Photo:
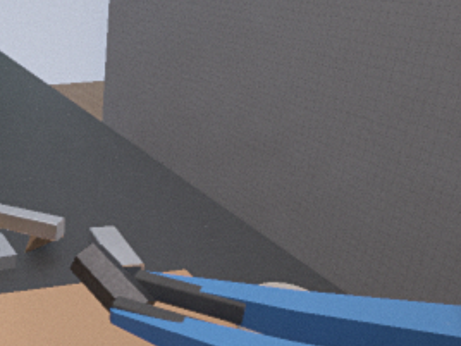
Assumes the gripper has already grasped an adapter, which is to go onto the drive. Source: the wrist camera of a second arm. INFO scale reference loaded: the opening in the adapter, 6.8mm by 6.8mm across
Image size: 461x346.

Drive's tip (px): [60, 229]
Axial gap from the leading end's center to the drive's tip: 6.5 mm
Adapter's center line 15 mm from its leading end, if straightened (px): [128, 266]
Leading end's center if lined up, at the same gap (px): [78, 233]
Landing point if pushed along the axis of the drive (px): [67, 251]
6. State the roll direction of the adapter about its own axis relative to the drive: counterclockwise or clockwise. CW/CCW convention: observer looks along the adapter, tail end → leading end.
Clockwise
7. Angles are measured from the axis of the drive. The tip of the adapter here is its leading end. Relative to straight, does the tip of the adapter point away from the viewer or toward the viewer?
away
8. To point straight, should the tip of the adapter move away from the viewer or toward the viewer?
toward
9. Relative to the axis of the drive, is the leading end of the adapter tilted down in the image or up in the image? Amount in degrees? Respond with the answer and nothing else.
Up, 31°
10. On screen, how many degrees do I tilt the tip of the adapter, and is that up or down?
31°, down
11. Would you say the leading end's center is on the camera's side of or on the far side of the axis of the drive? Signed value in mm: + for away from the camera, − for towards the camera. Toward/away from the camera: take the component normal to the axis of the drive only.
11.6
